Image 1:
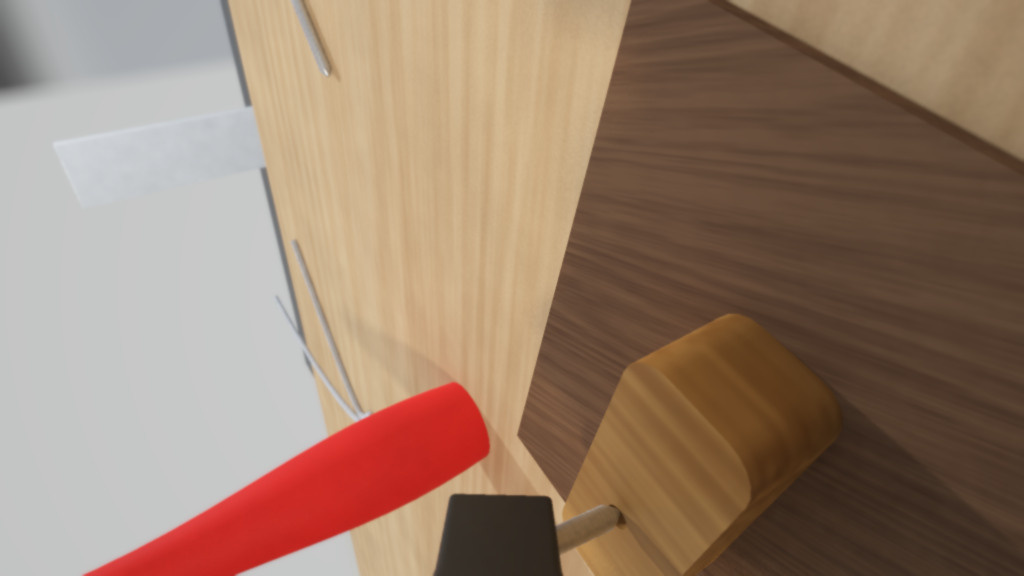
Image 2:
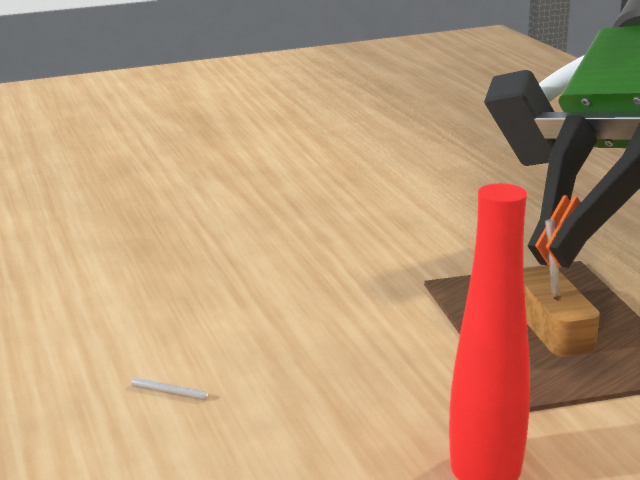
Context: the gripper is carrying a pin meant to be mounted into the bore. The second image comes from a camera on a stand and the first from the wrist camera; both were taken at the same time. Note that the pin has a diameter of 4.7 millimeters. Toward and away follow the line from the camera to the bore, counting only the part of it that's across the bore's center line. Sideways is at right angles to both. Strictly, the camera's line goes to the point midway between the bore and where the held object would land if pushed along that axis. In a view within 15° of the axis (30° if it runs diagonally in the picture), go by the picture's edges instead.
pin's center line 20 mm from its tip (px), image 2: (553, 261)
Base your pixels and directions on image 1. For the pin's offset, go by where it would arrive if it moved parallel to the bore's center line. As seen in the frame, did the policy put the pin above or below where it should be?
Above
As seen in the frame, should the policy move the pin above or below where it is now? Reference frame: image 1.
Below
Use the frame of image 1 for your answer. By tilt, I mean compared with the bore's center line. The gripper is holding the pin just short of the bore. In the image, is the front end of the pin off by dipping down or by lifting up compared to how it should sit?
down
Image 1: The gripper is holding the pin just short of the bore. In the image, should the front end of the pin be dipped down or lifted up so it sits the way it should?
up
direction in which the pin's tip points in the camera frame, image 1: [0.81, -0.12, 0.58]
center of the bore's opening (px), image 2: (558, 298)
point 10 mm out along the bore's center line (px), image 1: (576, 544)
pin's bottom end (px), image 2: (556, 296)
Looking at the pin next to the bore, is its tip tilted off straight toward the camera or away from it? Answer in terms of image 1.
Its tip is tilted off away from the camera.
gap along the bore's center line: 0.3 mm
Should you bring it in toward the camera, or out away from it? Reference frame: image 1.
Out away from it
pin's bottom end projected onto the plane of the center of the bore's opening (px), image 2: (556, 296)
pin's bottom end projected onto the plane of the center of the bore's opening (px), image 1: (618, 511)
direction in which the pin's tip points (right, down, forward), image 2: [0.13, 0.97, 0.22]
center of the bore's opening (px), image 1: (617, 517)
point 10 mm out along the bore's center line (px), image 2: (559, 282)
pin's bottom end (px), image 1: (617, 512)
